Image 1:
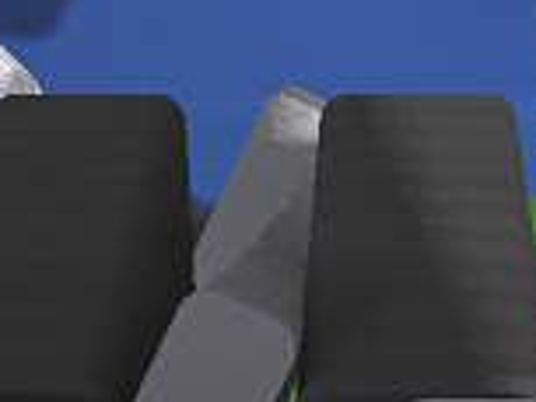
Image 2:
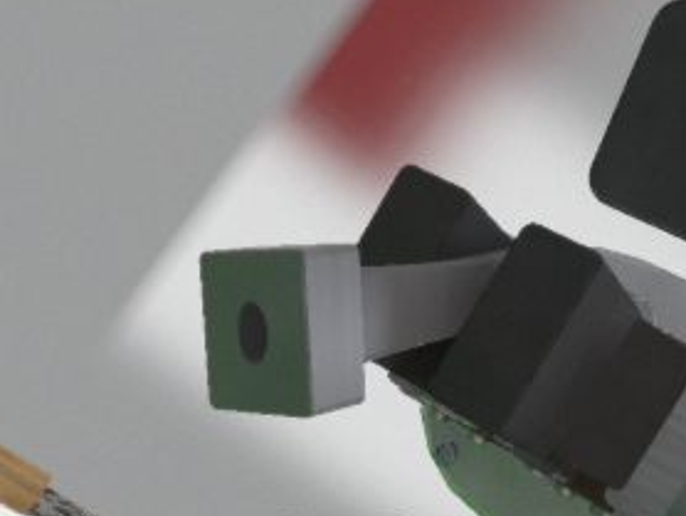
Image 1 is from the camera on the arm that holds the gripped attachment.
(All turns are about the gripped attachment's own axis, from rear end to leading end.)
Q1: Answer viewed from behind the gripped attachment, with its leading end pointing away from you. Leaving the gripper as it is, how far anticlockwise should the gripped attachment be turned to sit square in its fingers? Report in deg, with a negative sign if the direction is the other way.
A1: 26
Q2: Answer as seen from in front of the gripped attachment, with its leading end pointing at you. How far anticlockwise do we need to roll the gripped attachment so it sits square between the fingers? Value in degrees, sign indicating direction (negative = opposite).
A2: -26
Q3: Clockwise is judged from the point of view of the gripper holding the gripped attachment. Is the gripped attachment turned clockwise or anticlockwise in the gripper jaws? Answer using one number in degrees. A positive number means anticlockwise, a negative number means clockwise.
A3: -26
